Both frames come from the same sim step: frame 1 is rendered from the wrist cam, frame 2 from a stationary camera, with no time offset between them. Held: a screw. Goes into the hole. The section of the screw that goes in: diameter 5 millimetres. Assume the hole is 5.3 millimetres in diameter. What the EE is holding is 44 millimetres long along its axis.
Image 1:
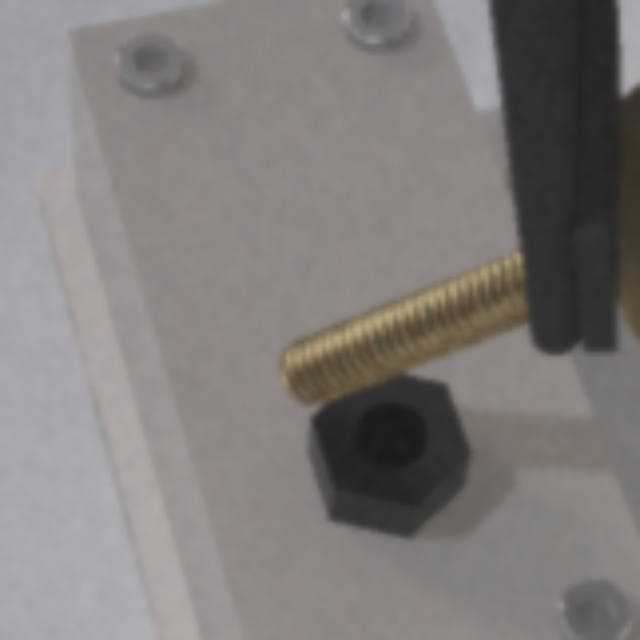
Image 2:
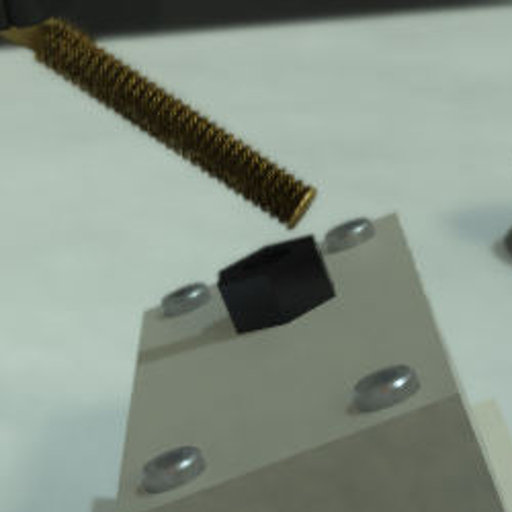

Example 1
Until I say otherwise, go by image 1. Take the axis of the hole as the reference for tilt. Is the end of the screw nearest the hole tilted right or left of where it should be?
left
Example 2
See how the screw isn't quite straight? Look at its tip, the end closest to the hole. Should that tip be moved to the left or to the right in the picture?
Right
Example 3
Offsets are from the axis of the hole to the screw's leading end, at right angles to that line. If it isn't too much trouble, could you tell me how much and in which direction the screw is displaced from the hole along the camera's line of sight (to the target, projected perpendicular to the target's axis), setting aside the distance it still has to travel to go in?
2 mm away from the camera
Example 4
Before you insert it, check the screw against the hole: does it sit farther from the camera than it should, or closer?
Farther
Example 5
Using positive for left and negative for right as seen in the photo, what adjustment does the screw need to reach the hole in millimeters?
-7 mm
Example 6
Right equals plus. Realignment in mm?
7 mm
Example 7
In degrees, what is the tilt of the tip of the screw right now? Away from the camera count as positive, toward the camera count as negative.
+2°
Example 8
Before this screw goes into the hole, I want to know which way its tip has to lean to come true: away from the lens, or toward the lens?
Toward the lens
